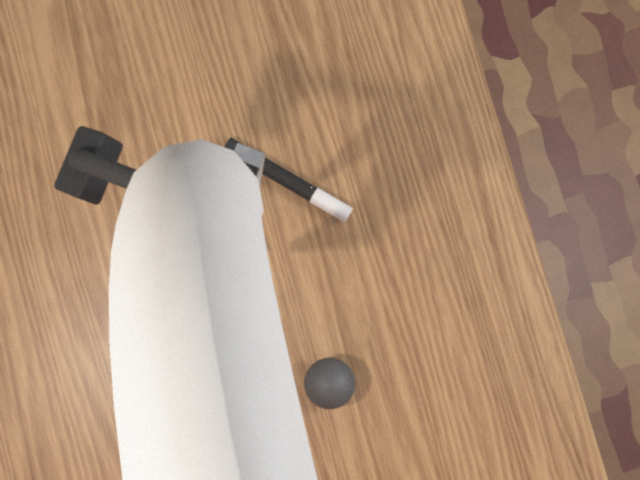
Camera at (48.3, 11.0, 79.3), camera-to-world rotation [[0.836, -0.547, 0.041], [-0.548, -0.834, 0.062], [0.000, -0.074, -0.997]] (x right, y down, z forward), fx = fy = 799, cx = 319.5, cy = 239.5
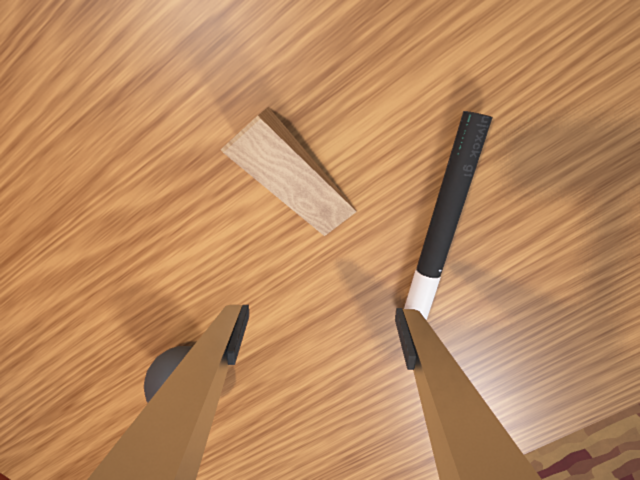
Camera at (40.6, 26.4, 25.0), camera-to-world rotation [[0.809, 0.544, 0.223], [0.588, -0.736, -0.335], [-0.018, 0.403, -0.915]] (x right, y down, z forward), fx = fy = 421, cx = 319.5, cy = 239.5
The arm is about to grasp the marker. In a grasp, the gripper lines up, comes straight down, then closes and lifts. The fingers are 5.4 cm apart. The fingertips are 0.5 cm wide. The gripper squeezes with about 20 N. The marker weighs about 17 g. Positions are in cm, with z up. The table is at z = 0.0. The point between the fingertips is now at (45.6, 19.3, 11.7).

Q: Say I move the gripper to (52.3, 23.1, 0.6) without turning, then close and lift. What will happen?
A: It's held firmly, and lifts cleanly.

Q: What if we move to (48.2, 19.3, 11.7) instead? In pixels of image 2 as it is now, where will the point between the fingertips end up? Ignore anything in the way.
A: (376, 345)

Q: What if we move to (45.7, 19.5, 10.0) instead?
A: (328, 284)

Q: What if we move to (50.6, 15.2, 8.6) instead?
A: (356, 382)

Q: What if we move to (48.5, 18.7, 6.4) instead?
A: (362, 288)

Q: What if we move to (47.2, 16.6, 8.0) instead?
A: (317, 323)

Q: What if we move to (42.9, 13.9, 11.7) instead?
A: (186, 367)

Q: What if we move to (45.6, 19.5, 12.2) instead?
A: (326, 314)

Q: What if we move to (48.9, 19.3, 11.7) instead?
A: (390, 354)
